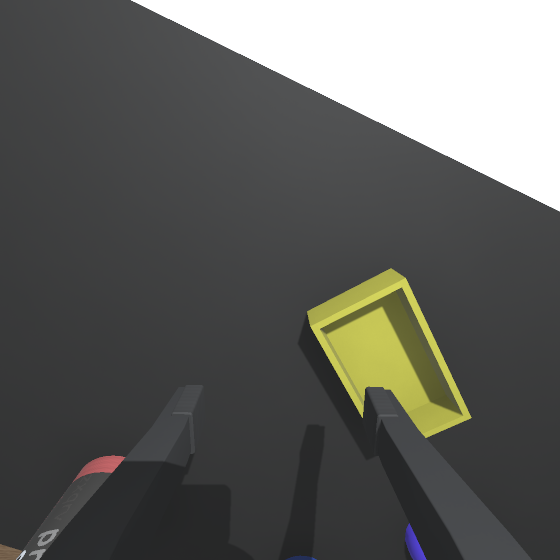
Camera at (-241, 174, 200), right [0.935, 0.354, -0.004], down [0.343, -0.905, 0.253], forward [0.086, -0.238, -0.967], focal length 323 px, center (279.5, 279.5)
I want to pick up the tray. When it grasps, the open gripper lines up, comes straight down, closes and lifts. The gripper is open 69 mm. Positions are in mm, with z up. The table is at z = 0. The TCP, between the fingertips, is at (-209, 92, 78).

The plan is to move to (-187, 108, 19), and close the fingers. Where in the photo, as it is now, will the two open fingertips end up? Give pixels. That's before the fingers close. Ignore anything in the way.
(270, 332) and (384, 333)

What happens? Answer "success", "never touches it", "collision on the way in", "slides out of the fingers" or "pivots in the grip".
success

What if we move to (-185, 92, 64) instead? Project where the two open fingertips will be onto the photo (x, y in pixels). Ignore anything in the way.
(258, 400) and (401, 402)

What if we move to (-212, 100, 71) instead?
(208, 377) and (362, 379)

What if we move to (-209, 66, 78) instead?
(187, 450) and (339, 451)

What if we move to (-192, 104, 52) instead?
(255, 361) and (390, 363)

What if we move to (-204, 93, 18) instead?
(236, 343) and (348, 344)

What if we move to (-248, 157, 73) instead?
(161, 229) and (337, 231)

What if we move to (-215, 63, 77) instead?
(174, 449) and (325, 450)
